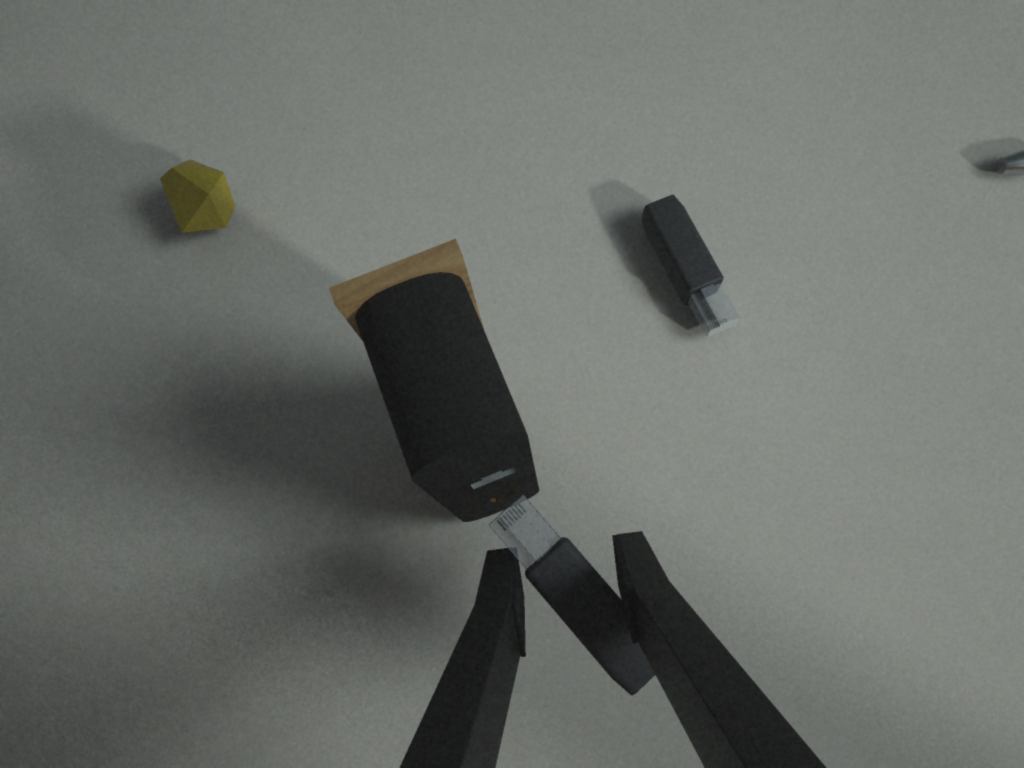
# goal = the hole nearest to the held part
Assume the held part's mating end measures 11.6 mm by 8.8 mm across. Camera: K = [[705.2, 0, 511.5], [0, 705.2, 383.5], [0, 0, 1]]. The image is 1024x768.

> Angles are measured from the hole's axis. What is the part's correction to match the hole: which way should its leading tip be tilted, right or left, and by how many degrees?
Right, 19.3 degrees

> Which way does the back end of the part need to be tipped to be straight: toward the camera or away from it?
The back end needs to be tipped toward the camera.
